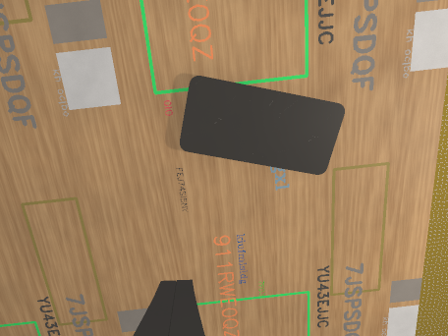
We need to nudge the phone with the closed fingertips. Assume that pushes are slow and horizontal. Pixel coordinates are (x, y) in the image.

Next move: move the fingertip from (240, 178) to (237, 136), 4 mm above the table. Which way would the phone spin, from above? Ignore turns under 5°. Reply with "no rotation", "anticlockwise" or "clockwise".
clockwise
